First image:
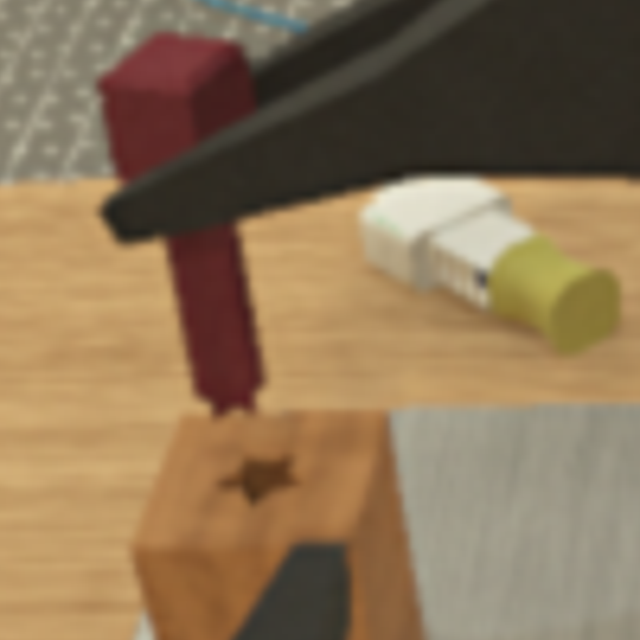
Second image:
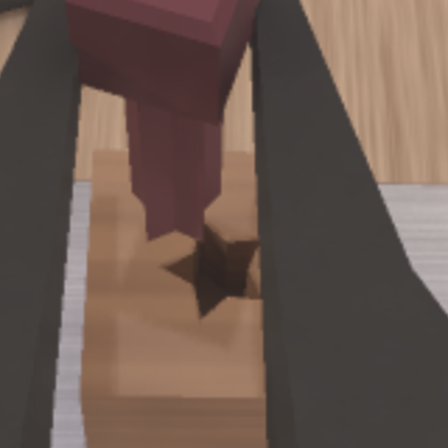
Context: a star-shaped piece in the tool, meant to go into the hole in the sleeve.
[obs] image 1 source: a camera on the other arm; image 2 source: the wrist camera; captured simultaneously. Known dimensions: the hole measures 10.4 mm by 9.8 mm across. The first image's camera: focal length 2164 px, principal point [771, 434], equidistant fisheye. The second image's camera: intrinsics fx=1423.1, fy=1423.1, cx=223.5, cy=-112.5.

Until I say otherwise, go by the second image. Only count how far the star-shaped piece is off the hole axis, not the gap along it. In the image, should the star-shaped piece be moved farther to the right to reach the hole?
Yes
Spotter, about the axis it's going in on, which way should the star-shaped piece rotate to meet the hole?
Counterclockwise
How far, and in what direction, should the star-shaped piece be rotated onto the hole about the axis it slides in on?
18.4 degrees counterclockwise
